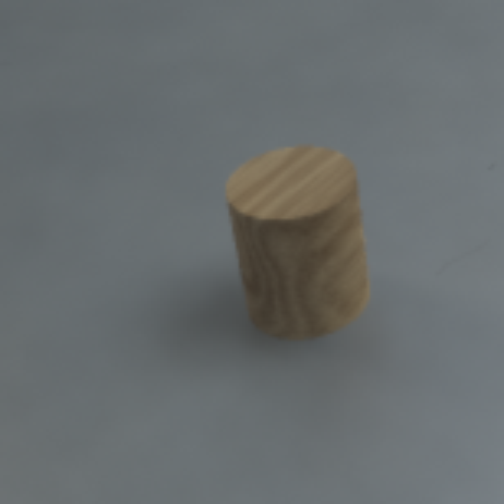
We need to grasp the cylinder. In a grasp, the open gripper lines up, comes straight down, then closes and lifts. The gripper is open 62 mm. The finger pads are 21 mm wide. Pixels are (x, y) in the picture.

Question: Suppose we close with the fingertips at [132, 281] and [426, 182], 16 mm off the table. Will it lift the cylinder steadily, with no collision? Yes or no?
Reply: Yes
